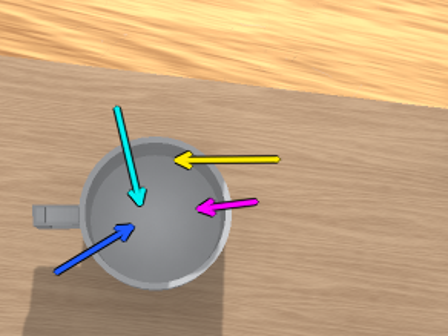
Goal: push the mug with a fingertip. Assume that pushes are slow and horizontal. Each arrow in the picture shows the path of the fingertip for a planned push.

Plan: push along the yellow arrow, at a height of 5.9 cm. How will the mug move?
It slides, and turns counterclockwise by about 20° (seen from above).

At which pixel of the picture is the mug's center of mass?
[146, 217]

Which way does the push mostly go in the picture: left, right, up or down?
left

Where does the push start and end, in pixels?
From [277, 159] to [177, 160]
